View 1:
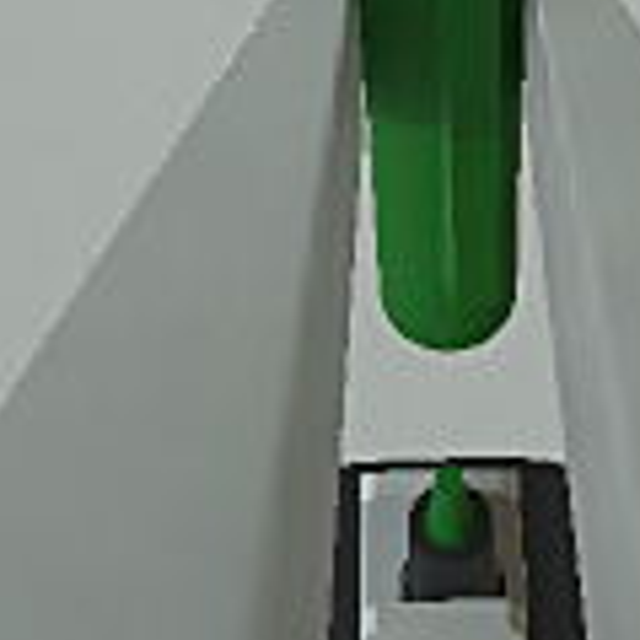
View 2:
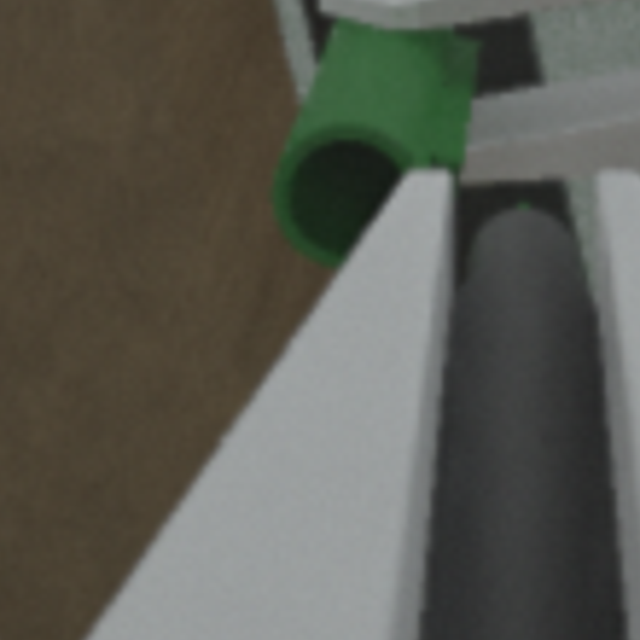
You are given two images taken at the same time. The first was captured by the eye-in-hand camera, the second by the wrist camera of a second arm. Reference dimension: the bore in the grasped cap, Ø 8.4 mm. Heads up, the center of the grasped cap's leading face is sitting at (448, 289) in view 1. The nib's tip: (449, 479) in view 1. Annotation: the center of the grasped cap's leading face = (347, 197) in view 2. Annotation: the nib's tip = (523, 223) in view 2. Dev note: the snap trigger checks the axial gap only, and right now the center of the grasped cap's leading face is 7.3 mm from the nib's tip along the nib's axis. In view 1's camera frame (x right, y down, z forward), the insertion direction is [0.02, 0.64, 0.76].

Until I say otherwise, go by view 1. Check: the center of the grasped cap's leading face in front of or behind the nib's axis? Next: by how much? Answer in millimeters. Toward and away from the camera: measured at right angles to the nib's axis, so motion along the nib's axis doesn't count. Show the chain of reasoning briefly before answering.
View 1: leading end at (448, 289), nib at (449, 479)
View 2: leading end at (347, 197), nib at (523, 223)
Let g be the gap along the axis, d the offset away from view 1's camera, and s the offset to the right in view 1
s ≈ 0.3 mm
In view 1 it looks 14.0 mm out along the axis: 0.39 g + 0.92 d = 14.0
In view 2 it looks -12.1 mm across the axis (right is positive): -1.0 d = -12.1
Solving: g = 7.4 mm, d = 12.1 mm
Answer: Behind, 12.1 mm
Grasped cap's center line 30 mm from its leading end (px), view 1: (443, 80)
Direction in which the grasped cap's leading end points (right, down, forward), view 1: [0.02, 0.64, 0.77]
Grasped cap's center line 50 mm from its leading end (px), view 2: (391, 45)
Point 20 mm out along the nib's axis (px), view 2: (523, 147)
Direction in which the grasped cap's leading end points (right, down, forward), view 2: [-0.01, 0.17, -0.99]
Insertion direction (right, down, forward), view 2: [0.00, 0.17, -0.99]
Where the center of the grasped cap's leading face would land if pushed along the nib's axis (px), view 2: (339, 227)
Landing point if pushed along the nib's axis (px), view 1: (449, 333)
